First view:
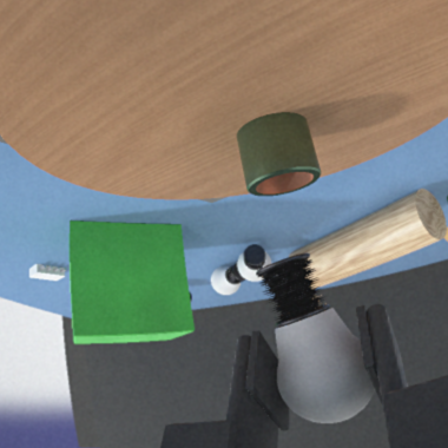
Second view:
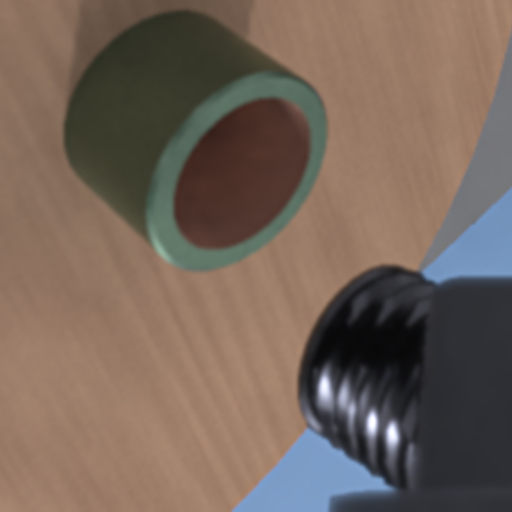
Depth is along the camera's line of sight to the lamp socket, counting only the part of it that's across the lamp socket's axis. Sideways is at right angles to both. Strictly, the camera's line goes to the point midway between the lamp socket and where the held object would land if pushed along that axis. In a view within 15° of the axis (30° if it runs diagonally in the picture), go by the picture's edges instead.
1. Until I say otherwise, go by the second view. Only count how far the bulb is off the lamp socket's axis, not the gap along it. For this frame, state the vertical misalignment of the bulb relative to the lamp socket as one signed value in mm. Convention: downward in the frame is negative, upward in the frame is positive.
-4.6 mm

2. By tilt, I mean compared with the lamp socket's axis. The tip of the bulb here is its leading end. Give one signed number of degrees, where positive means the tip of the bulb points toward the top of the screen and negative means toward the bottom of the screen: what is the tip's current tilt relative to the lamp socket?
-6

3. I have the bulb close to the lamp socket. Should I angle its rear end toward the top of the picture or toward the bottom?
Bottom

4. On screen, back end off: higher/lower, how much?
Higher, 6°
